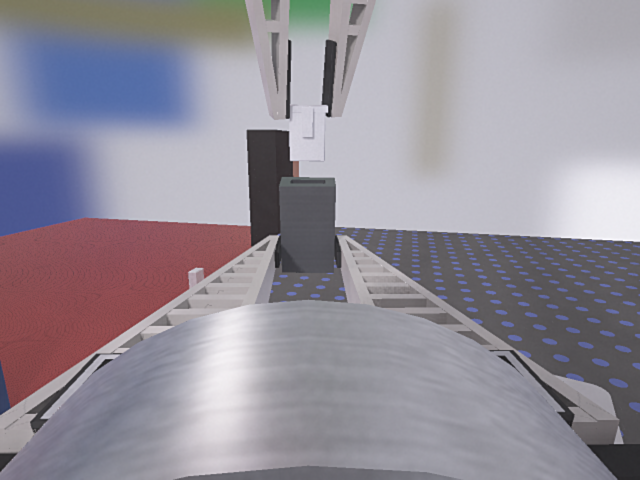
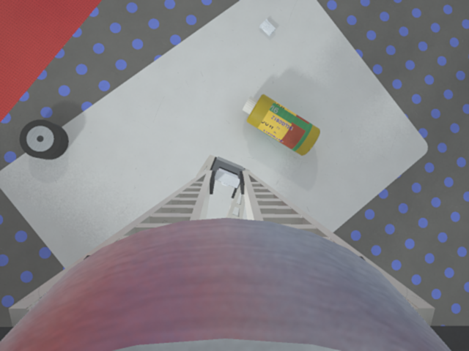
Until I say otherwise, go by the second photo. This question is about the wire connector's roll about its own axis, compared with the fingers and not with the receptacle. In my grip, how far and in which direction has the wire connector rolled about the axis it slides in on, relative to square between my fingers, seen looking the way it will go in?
22° clockwise
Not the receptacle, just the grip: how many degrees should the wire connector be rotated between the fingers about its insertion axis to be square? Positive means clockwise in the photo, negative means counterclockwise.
-22°
